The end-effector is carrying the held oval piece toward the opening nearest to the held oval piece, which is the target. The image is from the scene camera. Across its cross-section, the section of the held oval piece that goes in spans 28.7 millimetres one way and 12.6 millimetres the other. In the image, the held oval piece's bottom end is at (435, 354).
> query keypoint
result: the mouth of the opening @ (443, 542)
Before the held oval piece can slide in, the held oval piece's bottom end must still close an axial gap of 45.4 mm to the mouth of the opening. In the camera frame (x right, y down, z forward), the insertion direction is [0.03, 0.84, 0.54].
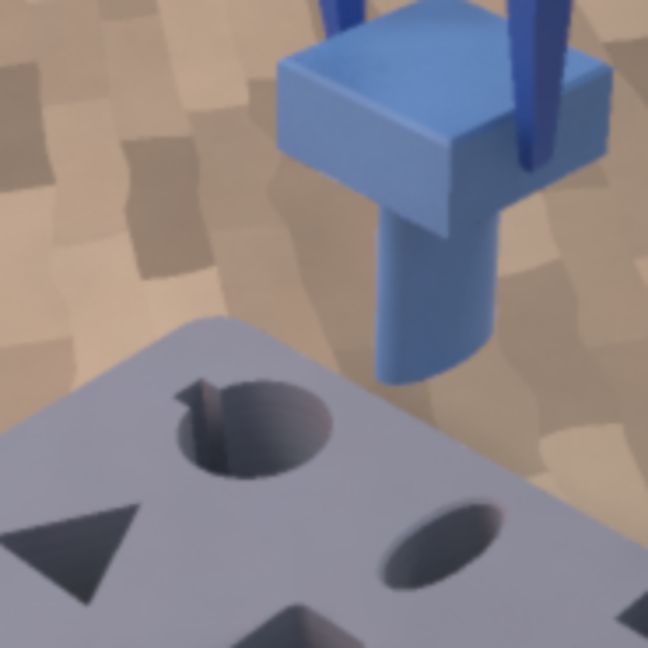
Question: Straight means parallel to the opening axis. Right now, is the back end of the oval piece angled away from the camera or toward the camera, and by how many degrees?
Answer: Away from the camera, 2 degrees
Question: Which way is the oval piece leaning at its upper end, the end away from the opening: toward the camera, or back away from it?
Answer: Back away from it
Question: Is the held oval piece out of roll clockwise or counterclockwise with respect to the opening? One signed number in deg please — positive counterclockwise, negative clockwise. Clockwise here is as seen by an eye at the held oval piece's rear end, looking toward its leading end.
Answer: 0
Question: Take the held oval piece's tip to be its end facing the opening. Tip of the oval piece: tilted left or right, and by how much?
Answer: Left by 4°
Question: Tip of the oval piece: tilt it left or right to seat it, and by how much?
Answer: Right by 4°
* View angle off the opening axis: 48°
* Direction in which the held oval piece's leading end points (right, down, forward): [-0.04, 0.86, 0.51]
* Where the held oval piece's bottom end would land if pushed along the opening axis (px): (444, 542)
